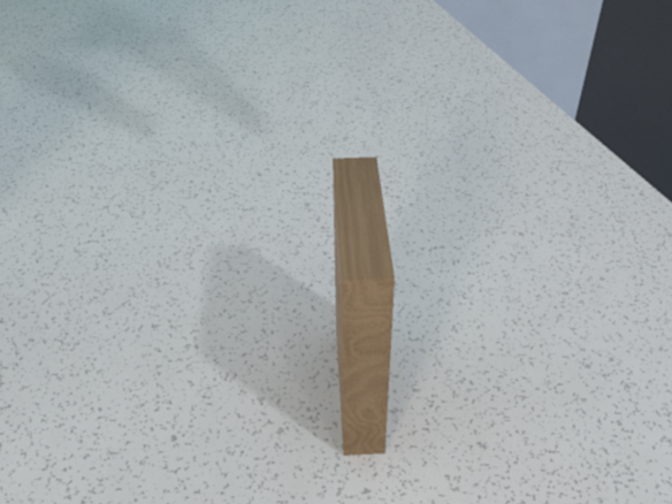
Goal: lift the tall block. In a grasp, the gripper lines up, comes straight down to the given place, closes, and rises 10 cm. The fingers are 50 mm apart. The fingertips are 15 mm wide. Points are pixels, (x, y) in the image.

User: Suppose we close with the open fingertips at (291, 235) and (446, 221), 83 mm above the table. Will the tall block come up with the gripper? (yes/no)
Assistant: yes
